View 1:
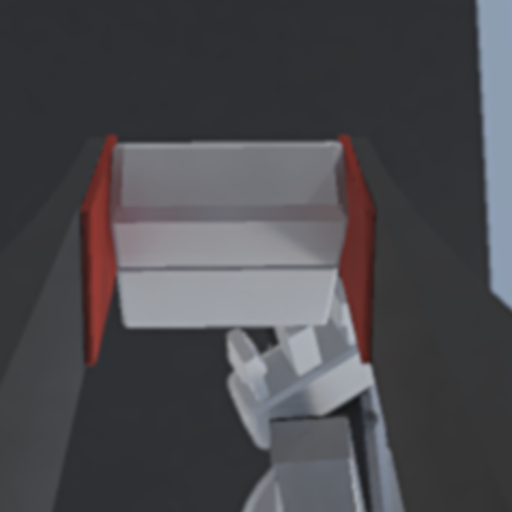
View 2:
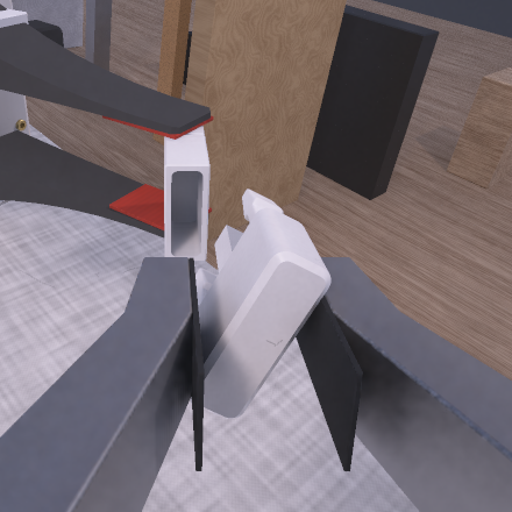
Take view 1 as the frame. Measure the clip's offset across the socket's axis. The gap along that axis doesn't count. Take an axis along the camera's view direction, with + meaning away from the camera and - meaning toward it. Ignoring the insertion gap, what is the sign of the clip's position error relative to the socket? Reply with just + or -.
+
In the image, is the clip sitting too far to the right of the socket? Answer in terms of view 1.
Yes
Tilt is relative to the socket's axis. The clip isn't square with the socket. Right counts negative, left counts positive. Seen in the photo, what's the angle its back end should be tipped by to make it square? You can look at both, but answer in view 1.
11°
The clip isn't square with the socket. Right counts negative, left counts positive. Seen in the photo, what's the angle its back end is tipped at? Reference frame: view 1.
-11°
